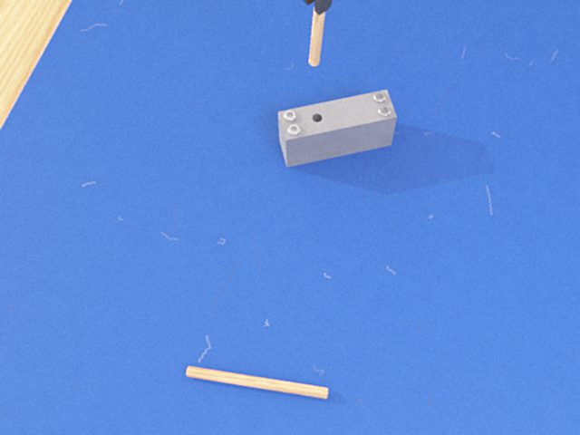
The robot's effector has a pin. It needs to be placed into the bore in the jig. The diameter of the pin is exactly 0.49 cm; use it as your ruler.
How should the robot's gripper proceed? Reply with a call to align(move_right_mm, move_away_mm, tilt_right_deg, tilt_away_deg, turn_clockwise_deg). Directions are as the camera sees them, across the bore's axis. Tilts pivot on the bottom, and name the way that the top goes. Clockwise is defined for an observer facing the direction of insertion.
align(2.2, -2.6, -3, -1, 0)
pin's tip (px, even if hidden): [314, 62]
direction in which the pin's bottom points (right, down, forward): [-0.04, 0.45, 0.89]
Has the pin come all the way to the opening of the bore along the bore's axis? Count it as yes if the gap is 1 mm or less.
no
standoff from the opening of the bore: 4.3 cm
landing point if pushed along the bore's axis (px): [313, 113]
